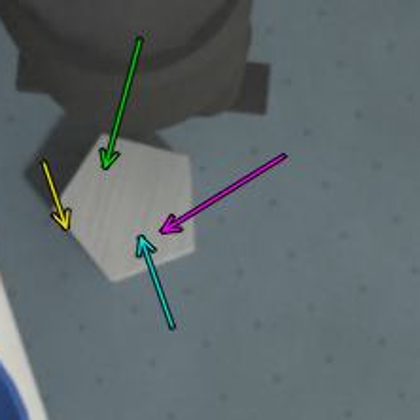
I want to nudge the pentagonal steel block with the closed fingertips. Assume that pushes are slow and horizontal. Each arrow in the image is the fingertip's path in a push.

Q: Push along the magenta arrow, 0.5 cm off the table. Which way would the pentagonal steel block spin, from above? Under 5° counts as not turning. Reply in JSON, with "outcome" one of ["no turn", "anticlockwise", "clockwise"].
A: {"outcome": "clockwise"}
